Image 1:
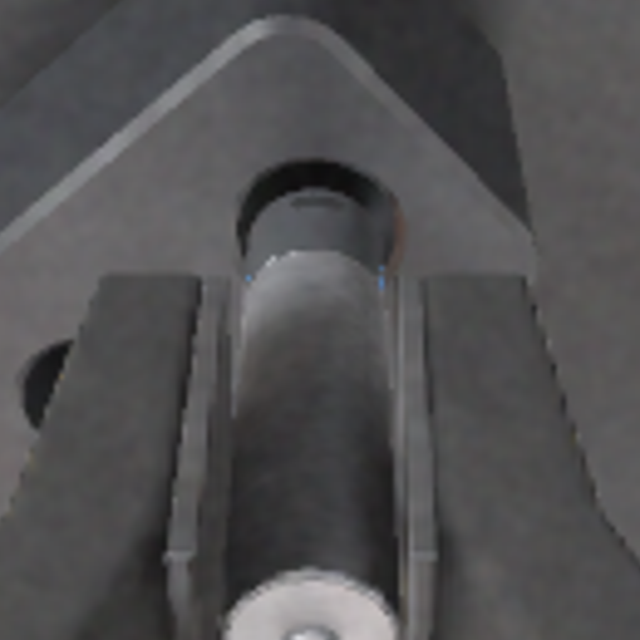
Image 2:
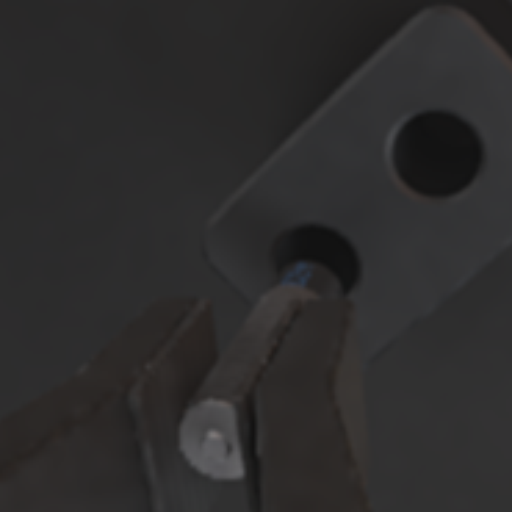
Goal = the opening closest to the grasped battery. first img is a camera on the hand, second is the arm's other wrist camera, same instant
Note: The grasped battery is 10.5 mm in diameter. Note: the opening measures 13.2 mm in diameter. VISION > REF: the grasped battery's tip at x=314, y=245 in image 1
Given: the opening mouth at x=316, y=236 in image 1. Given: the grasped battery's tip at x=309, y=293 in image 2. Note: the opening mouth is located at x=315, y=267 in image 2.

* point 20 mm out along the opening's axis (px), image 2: x=282, y=322
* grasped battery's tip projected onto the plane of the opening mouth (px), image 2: x=316, y=280

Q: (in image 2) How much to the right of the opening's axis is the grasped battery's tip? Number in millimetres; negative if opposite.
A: 0.0
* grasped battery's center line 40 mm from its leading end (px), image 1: x=311, y=596
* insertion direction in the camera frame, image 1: [0.00, -0.51, 0.86]
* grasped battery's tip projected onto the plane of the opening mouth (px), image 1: x=315, y=214

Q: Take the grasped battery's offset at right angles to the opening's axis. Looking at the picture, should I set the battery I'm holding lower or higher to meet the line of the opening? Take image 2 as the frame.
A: higher

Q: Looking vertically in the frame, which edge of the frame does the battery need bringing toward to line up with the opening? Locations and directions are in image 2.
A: The top edge
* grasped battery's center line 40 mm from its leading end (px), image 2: x=228, y=425

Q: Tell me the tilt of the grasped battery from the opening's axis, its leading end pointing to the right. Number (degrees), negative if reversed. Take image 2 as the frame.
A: 0.8
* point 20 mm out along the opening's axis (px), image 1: x=311, y=378

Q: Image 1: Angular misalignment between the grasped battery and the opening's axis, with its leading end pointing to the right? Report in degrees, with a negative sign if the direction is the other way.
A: -0.8
